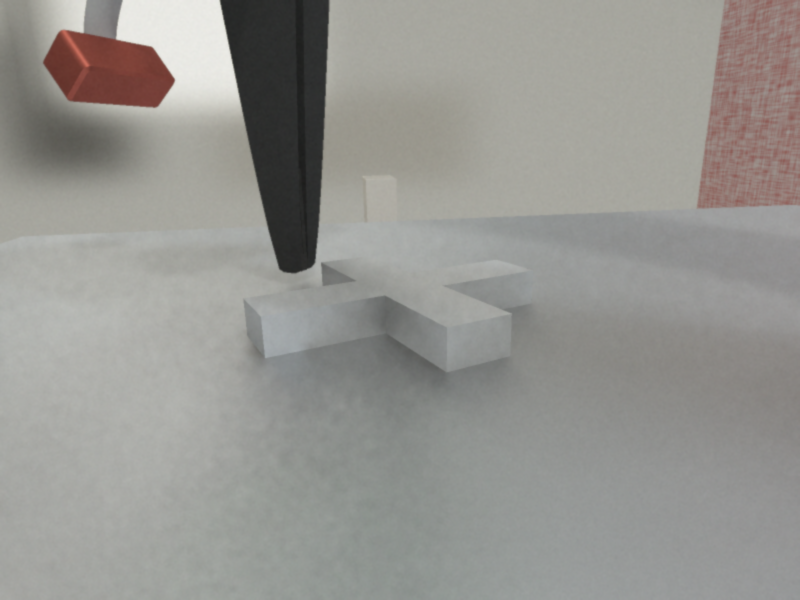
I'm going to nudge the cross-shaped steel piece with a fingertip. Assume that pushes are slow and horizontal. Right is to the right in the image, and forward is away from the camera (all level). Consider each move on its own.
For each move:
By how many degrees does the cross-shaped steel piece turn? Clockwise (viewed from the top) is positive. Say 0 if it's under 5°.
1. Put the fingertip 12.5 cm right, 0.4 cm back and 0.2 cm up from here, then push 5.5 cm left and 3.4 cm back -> 0
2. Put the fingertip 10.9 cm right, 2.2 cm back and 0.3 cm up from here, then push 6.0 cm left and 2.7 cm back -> 0
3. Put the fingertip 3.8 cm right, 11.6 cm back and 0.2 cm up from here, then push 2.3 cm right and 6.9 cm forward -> -47
